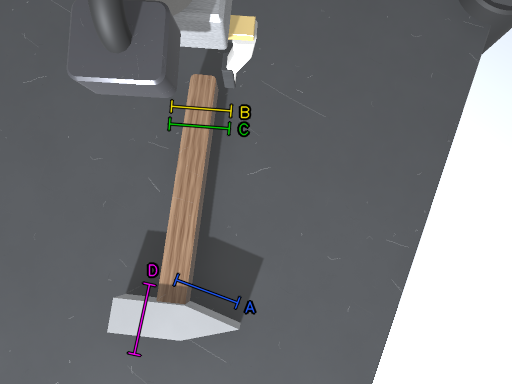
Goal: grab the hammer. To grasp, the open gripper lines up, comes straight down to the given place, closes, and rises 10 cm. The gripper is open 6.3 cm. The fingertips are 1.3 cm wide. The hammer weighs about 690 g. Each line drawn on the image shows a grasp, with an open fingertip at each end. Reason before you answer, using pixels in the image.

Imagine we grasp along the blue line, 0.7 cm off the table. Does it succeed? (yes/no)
Open fingertips: [176, 279] and [237, 302]
Way in: a finger hits the hammer at [167, 269].
Answer: no
